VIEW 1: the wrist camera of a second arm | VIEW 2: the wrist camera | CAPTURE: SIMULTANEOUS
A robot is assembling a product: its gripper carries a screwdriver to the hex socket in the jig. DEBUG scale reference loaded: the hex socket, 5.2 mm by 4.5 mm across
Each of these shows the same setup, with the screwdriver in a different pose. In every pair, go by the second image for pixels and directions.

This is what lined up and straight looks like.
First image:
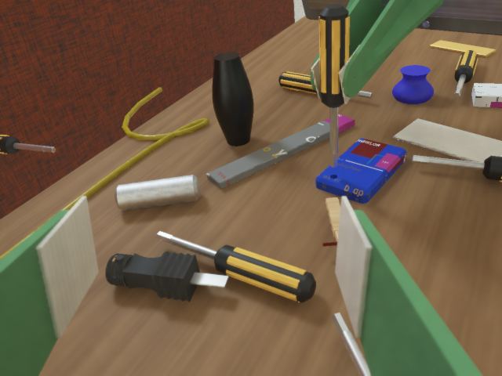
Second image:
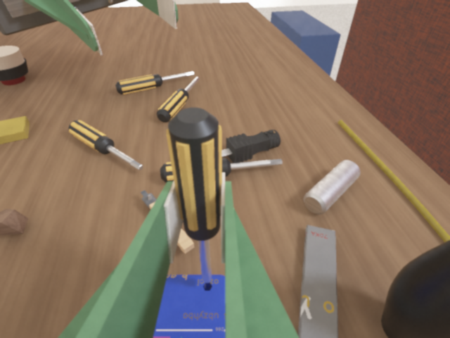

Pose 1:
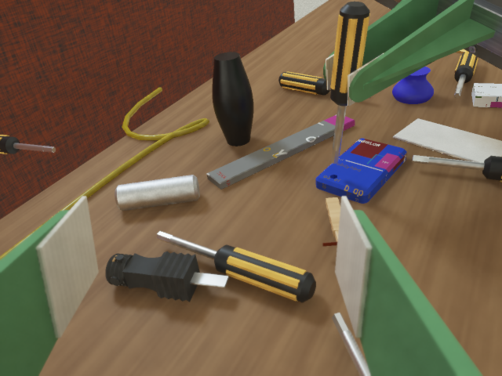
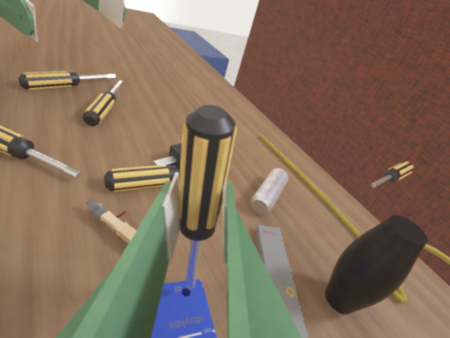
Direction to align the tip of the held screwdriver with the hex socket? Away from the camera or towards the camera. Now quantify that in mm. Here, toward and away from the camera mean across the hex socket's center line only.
Away, 0.9 mm

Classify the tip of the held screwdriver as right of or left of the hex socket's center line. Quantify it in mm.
Right, 0.6 mm

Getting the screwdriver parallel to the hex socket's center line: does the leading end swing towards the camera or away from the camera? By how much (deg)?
Towards, 3 degrees

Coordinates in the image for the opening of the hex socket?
[185, 292]

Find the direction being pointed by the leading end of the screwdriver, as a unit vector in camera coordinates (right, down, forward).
[-0.14, 0.77, 0.62]

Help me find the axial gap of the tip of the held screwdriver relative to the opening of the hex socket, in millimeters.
10.5 mm

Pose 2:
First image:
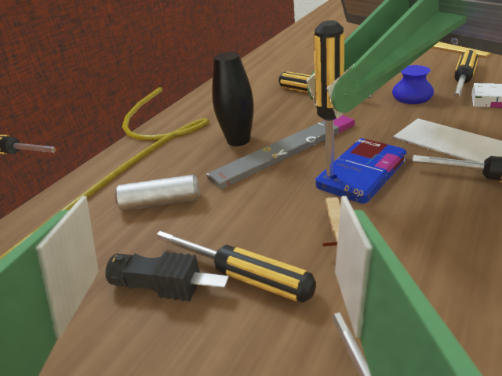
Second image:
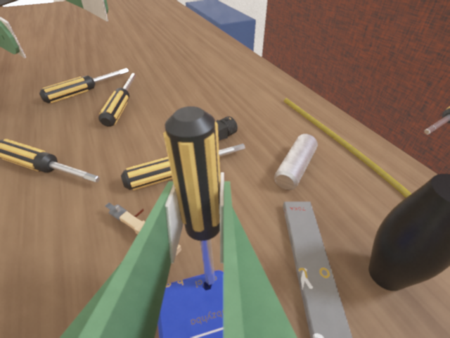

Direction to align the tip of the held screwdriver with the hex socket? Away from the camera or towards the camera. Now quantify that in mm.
Towards, 1.7 mm

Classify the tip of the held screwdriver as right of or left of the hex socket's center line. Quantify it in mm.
Right, 1.8 mm

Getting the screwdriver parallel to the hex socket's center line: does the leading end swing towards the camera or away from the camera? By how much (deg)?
Away, 2 degrees

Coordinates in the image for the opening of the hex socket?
[207, 285]

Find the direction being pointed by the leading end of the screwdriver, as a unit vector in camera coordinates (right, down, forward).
[0.03, 0.76, 0.65]

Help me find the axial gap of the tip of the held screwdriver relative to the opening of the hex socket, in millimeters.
1.7 mm

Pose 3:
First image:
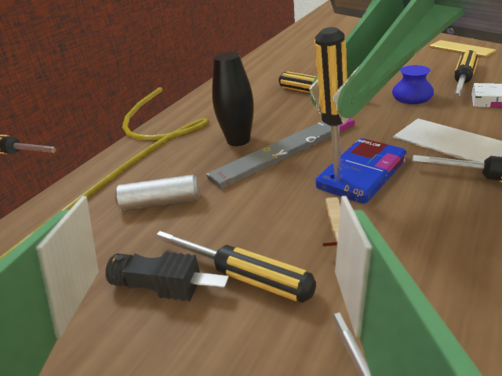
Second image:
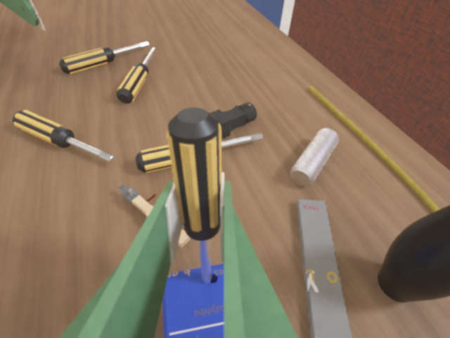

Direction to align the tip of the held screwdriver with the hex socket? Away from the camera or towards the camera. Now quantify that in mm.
Away, 0.2 mm

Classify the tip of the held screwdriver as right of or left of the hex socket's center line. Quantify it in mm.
Left, 3.2 mm

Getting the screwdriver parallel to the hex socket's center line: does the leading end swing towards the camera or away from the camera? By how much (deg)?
Away, 7 degrees

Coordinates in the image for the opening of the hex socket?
[213, 278]

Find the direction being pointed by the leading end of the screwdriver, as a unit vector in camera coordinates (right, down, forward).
[0.00, 0.75, 0.66]

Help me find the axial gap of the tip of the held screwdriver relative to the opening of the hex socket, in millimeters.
0.4 mm

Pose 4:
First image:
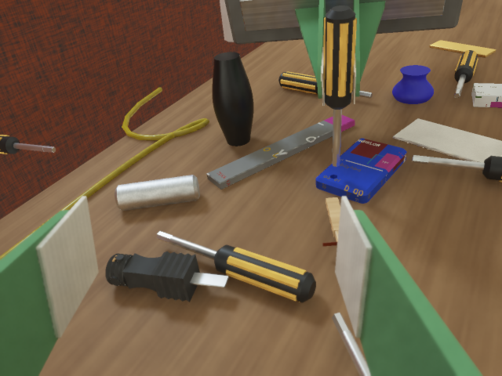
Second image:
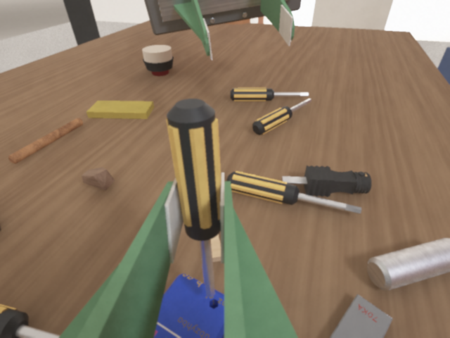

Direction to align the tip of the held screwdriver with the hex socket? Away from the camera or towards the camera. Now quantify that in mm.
Towards, 0.8 mm

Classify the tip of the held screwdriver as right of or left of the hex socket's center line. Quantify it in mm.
Left, 1.2 mm

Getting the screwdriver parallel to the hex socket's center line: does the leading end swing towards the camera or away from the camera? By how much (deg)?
Away, 5 degrees

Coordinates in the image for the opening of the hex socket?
[213, 303]

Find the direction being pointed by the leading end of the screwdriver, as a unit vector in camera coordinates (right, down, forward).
[0.04, 0.84, 0.55]

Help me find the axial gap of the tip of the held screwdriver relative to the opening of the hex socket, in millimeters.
9.4 mm
